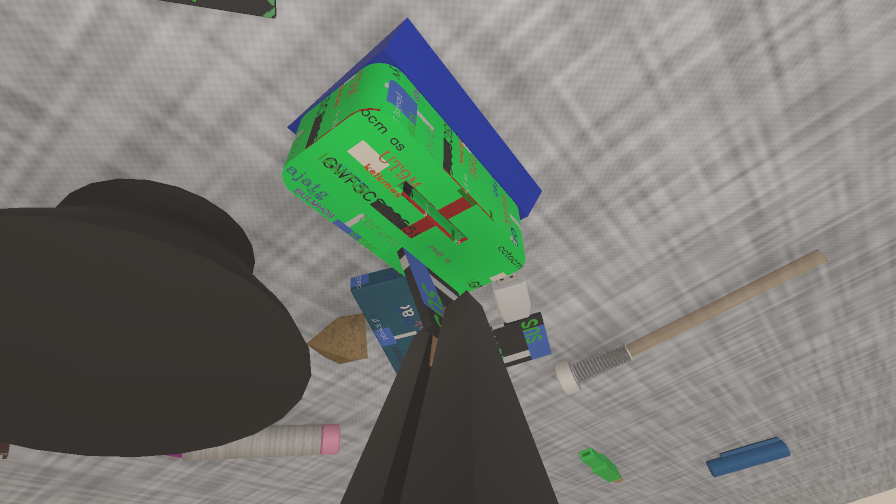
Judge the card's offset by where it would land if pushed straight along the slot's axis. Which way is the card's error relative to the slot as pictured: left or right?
Left

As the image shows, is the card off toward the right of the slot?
No

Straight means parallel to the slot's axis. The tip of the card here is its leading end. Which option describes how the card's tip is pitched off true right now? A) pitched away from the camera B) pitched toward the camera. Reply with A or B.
A

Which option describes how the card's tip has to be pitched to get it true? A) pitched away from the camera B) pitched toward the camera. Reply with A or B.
B

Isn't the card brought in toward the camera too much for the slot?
No

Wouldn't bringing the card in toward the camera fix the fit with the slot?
Yes

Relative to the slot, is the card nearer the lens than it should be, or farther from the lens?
Farther

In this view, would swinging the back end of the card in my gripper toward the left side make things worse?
No

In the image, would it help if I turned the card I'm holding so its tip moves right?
Yes
